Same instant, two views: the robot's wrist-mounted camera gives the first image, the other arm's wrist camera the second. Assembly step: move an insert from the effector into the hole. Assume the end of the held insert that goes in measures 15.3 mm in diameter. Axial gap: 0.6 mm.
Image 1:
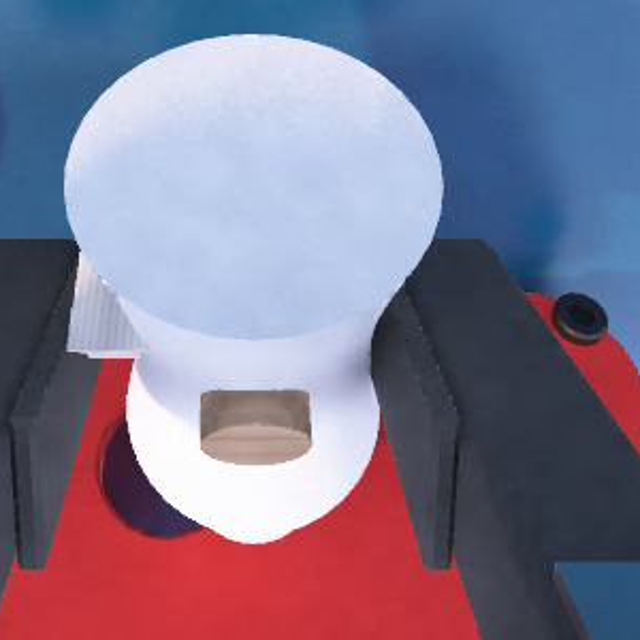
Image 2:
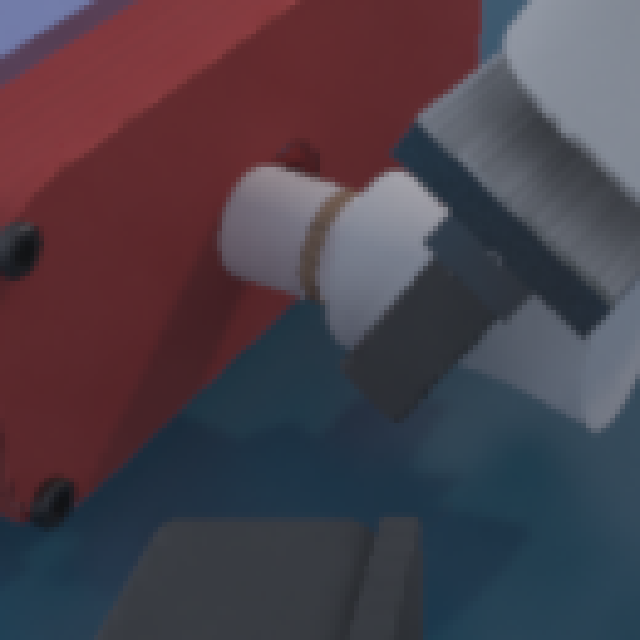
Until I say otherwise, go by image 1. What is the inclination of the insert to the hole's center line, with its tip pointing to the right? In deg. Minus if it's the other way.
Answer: 0.7

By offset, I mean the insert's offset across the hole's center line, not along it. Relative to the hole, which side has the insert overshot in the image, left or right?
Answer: Right

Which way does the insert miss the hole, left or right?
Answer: right

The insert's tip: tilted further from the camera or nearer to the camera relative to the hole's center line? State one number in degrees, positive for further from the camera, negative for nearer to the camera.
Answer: 2.2

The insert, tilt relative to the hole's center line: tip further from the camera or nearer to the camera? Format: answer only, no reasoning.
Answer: Further

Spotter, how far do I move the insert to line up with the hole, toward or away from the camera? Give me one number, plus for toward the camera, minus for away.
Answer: -2 mm

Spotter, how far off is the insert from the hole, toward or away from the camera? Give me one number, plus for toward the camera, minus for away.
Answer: +2 mm
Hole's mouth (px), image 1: (170, 456)
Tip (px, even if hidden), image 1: (253, 467)
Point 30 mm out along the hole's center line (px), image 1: (149, 318)
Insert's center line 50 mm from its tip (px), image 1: (252, 205)
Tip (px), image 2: (251, 220)
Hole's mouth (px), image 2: (287, 197)
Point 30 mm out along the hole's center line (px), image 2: (476, 264)
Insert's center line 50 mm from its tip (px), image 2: (588, 327)
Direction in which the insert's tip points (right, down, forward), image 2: [-0.90, -0.25, 0.35]
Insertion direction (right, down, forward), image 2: [-0.90, -0.29, 0.33]
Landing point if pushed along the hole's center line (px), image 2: (247, 218)
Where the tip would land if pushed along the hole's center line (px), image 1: (253, 470)

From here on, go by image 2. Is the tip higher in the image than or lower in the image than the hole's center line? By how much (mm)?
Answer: Lower, 5 mm

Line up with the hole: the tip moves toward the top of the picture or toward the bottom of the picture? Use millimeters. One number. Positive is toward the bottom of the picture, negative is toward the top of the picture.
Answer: -5

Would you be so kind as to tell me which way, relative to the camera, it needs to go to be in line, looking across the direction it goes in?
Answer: Away from the camera

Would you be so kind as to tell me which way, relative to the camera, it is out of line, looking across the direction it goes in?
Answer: Toward the camera
